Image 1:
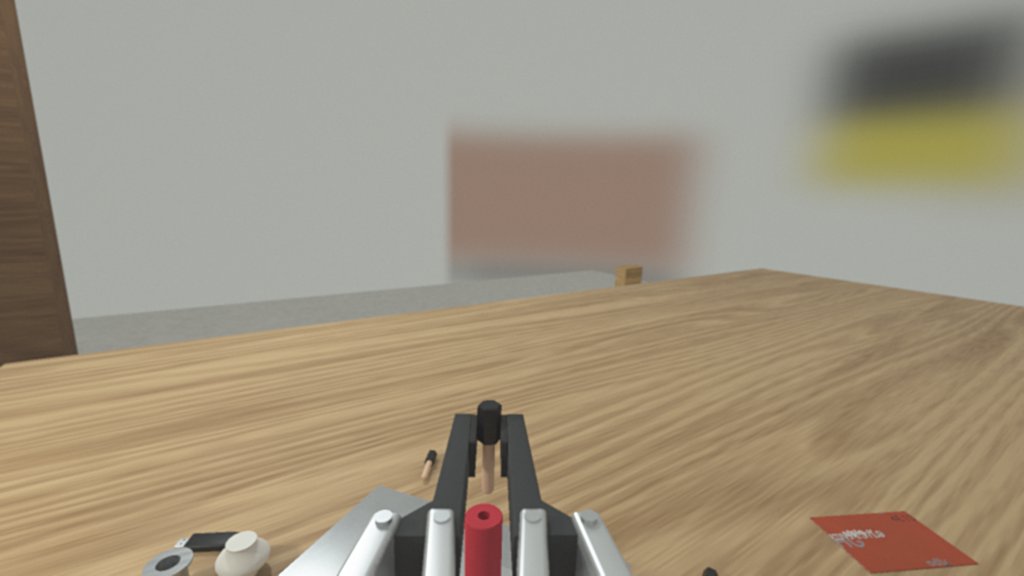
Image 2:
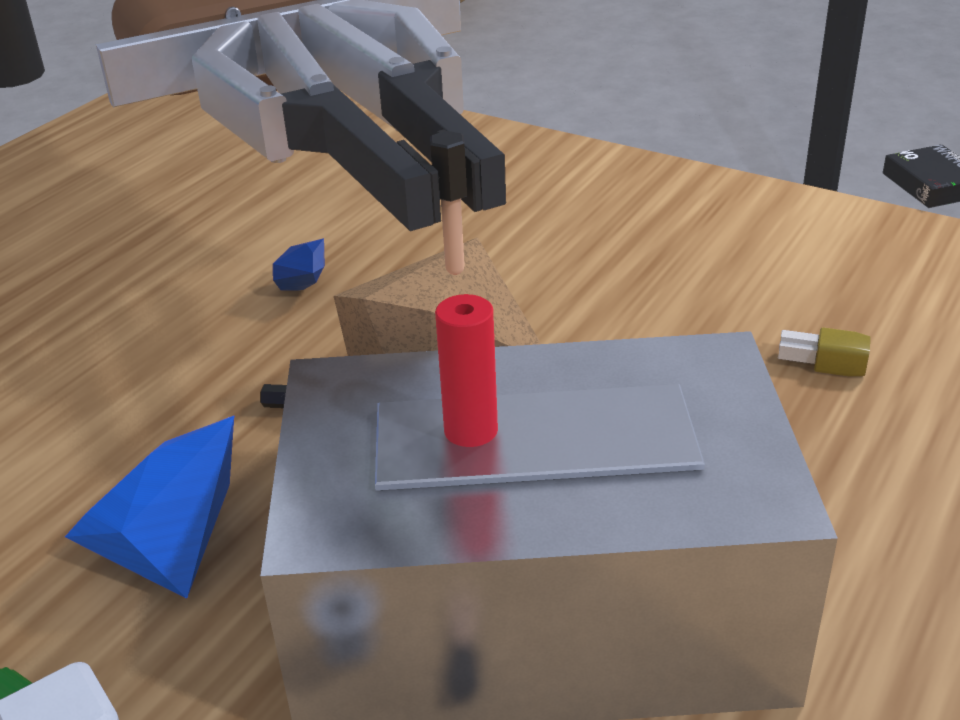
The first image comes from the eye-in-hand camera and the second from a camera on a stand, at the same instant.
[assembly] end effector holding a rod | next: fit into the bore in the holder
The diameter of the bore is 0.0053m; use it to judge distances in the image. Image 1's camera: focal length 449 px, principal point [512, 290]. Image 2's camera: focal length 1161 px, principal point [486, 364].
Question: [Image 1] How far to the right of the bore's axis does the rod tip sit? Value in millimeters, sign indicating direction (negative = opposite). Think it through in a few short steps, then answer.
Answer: Tip at [487, 493], bore at [483, 515]
Gap along the axis ≈ 11.3 mm
Pushed straight in, it lands at [487, 517]
Its miss has a component of 3.5 px right
Scale that way ≈ 2.43 px/mm
Offset = 3.5 / 2.43 = 1.4 mm
Answer: 1.4
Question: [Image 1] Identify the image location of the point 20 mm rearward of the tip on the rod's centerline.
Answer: [488, 448]
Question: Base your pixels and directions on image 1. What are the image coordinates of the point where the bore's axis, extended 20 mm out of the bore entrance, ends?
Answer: [484, 472]
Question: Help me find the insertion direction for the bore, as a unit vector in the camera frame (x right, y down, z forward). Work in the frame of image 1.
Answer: [-0.03, 0.98, 0.21]
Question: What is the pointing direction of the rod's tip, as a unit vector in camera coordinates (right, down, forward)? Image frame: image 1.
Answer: [-0.03, 0.98, 0.21]
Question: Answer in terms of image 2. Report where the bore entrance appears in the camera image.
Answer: [464, 309]
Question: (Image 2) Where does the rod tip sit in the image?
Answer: [455, 273]
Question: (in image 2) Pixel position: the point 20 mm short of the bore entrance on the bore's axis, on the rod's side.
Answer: [460, 245]
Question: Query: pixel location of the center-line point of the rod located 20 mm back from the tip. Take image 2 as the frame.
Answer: [451, 206]
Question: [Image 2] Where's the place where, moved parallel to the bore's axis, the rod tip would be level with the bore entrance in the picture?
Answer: [457, 308]
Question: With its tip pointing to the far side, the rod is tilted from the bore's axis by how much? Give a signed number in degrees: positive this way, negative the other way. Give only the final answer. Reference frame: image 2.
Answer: 0
